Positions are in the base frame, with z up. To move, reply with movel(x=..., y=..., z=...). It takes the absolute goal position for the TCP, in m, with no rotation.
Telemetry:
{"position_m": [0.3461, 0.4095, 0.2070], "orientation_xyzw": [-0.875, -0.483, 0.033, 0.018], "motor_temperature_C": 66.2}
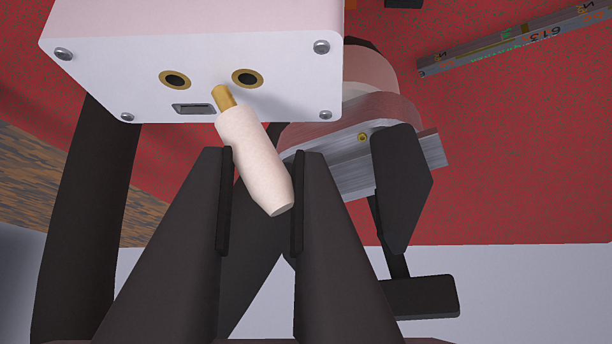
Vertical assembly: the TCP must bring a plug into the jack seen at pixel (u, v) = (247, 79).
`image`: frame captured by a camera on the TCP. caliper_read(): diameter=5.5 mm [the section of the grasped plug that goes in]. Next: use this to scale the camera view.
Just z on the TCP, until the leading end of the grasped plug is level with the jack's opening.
movel(x=0.3461, y=0.4095, z=0.2048)
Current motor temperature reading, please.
66.2 C
